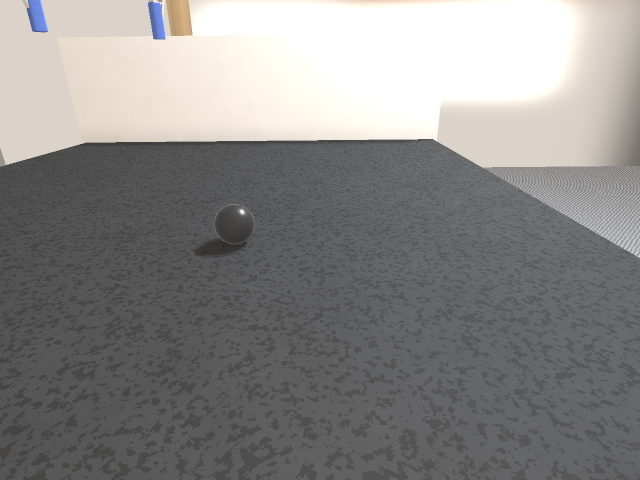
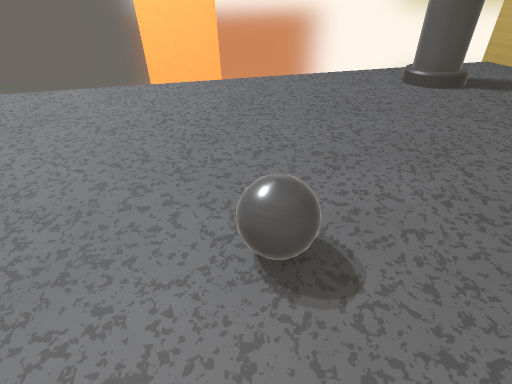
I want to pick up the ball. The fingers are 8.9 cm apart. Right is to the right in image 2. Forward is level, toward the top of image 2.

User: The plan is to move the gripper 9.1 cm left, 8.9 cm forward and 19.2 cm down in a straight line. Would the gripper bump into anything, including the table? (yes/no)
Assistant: yes
